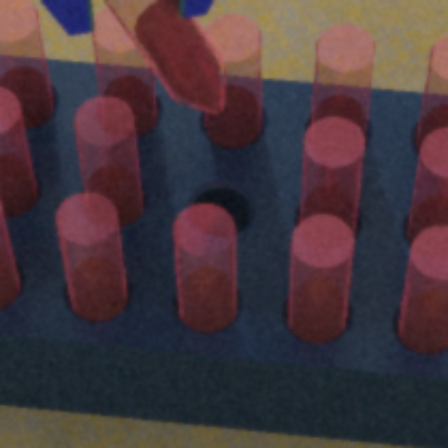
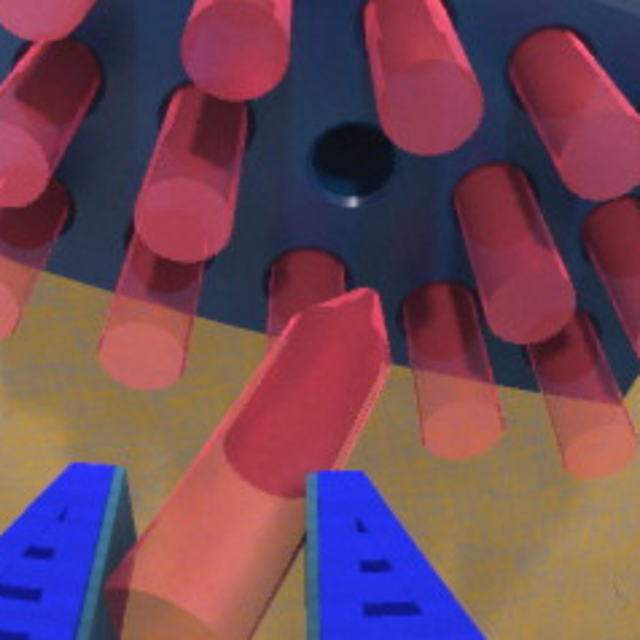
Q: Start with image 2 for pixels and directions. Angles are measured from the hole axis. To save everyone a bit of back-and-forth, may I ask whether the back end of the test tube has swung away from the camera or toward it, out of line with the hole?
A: Toward
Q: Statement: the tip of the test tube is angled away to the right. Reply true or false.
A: true
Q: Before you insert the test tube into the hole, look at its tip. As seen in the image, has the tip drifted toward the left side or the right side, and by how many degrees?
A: The right side, 20 degrees
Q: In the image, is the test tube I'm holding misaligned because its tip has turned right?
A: Yes
